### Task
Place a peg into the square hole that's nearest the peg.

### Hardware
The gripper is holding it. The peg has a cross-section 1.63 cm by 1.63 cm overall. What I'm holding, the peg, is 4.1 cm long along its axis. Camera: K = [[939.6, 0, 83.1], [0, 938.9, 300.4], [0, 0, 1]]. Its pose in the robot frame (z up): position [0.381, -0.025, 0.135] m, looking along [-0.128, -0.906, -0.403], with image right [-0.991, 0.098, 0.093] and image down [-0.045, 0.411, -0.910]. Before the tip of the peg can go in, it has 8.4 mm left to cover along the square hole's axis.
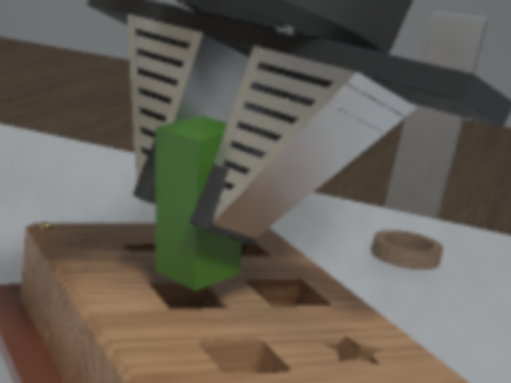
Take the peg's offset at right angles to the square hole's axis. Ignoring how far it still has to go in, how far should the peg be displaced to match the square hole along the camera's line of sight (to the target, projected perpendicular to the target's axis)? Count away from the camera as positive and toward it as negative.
+3.1 mm

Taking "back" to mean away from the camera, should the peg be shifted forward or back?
back

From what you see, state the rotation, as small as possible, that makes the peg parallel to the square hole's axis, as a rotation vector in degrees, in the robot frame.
[2, -7, 0]

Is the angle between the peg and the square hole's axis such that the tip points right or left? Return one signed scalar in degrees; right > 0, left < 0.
6.7

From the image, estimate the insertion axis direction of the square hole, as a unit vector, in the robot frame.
[0.00, 0.00, -1.00]

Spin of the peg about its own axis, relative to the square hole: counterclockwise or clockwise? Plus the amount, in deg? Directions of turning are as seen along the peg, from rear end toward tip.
19.7° counterclockwise

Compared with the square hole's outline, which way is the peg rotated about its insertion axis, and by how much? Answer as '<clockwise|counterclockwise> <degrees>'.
counterclockwise 19.7

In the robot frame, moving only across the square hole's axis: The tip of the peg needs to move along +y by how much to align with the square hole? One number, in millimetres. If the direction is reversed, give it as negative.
-3.4

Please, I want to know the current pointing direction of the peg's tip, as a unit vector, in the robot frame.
[-0.13, -0.03, -0.99]
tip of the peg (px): (197, 272)
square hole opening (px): (188, 295)
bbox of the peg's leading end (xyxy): [155, 255, 240, 290]
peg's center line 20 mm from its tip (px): (199, 203)
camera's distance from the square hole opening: 26.5 cm
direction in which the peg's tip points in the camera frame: [0.03, 0.90, 0.44]
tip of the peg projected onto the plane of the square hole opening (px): (193, 300)
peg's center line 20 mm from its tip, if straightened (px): (208, 202)
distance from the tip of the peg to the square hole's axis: 3.4 mm
